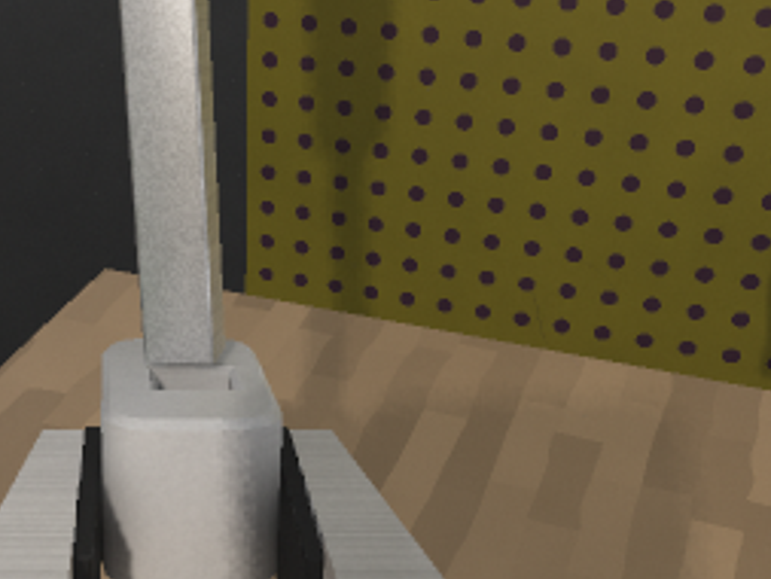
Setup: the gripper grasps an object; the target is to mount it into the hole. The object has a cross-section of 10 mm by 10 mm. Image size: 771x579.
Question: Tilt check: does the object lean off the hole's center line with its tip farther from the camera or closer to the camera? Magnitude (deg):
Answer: 0 deg
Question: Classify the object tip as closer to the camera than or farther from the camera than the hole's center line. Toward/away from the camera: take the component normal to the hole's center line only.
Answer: farther
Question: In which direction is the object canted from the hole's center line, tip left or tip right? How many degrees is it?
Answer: right, 4 deg
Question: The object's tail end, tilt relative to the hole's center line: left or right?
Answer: left
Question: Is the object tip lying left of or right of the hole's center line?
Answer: left
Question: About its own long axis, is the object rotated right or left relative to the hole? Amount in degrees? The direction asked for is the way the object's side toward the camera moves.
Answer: left, 15 deg
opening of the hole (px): (194, 377)
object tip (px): (185, 355)
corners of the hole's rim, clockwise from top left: (155, 368), (228, 367), (235, 387), (158, 388)
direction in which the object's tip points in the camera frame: [0.07, 0.95, 0.31]
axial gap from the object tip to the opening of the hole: 1.8 mm
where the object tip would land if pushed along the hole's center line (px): (185, 367)
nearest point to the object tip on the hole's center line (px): (194, 365)
